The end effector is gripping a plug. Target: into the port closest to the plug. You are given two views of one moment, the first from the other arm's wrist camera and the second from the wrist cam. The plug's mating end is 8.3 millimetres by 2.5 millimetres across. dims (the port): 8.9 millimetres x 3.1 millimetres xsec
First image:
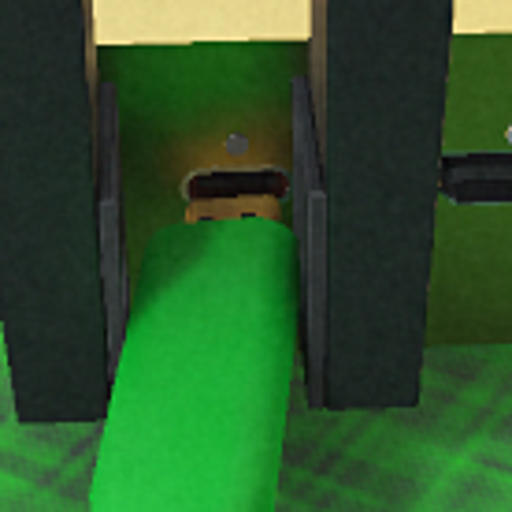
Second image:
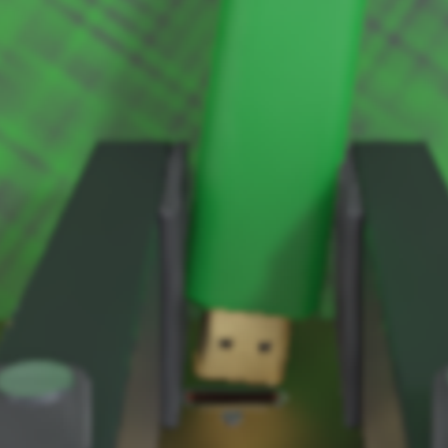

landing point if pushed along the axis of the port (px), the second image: (237, 391)
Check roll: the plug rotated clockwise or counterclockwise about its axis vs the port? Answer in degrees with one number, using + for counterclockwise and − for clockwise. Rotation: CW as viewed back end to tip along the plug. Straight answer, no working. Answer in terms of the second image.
8
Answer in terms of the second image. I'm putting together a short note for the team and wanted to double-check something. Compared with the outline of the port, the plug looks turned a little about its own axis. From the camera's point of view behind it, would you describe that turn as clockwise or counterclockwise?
Counterclockwise
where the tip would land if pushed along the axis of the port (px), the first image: (233, 199)
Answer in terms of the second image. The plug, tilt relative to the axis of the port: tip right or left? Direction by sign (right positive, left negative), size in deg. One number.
-9
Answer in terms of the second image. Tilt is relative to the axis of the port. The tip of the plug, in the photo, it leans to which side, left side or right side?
left
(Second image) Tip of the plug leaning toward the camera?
Yes
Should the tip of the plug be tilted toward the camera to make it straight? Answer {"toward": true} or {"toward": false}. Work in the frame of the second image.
{"toward": false}
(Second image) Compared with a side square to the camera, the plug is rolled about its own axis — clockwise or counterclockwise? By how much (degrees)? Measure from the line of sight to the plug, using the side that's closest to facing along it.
11 deg counterclockwise
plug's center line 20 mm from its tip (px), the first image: (207, 355)
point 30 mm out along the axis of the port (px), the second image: (232, 72)
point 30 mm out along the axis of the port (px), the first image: (256, 400)
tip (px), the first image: (233, 207)
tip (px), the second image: (237, 376)
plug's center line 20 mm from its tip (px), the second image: (269, 160)
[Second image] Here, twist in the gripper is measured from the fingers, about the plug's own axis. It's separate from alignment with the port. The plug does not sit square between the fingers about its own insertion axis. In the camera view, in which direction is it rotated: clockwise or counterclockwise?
Counterclockwise
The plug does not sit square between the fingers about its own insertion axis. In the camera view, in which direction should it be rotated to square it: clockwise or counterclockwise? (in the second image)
Clockwise
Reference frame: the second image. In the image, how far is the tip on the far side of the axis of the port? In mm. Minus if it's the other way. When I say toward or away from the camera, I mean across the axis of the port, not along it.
1.2
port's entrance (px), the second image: (232, 397)
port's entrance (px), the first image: (237, 186)
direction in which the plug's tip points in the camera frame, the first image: [0.06, -0.66, 0.74]
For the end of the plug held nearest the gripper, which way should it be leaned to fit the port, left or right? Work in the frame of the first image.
right
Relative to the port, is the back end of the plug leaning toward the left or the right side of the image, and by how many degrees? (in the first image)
Toward the left side, 9 degrees
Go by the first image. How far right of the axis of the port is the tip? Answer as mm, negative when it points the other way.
-0.5
